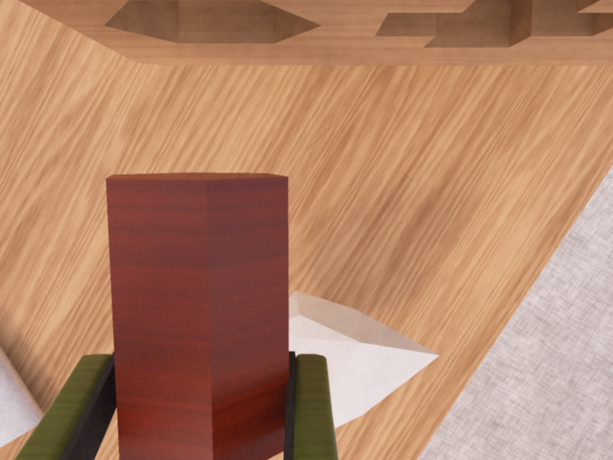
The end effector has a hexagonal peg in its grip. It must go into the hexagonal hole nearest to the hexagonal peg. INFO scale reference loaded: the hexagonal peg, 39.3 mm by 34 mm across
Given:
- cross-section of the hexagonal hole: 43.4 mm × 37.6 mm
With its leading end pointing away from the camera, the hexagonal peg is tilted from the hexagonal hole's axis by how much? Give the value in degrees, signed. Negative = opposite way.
0
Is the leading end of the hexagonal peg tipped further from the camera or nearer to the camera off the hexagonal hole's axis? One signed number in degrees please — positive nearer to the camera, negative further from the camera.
0
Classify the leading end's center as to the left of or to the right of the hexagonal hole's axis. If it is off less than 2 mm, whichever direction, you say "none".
left
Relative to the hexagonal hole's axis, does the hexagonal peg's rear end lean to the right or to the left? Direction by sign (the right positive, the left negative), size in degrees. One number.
0
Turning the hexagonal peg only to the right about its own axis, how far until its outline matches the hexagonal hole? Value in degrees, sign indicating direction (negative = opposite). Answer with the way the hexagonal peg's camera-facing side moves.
14
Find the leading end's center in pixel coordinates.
(196, 175)
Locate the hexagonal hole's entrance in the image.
(213, 25)
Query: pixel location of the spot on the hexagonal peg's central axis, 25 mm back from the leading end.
(199, 294)
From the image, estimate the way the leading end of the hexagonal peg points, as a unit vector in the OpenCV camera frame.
[0.00, -0.99, -0.14]
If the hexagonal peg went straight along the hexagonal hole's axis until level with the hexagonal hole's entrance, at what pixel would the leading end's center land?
(192, 25)
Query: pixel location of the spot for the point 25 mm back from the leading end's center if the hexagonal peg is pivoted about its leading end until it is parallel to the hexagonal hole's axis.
(199, 294)
